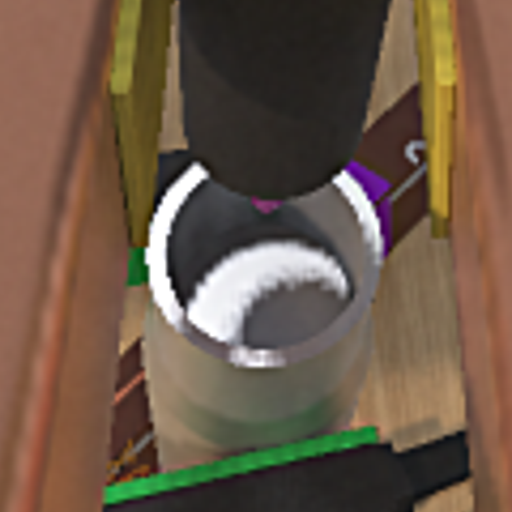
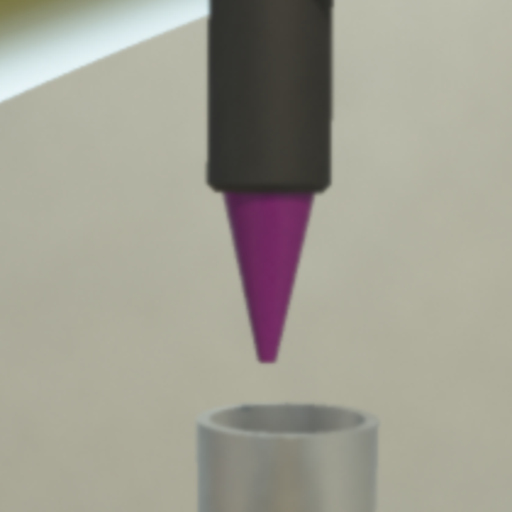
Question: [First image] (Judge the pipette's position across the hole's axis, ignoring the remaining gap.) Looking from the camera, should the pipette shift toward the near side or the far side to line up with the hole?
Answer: Near side
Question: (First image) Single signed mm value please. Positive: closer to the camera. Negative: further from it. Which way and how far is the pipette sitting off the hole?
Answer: -2.4
